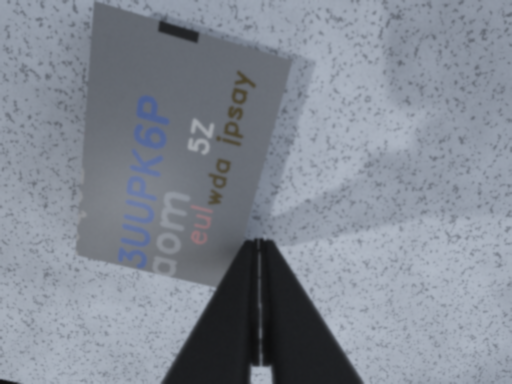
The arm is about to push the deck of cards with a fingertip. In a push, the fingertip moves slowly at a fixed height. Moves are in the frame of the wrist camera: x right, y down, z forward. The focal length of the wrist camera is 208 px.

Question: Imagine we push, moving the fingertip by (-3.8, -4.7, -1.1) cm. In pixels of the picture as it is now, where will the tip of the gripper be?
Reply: (163, 141)

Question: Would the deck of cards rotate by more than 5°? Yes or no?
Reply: No

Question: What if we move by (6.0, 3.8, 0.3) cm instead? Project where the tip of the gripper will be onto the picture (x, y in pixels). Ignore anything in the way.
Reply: (388, 332)

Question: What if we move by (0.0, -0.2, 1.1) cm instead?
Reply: (258, 243)

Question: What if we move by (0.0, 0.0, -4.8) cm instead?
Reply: (262, 317)

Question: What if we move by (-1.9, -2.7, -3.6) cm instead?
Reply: (193, 194)

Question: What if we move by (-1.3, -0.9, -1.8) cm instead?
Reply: (224, 241)
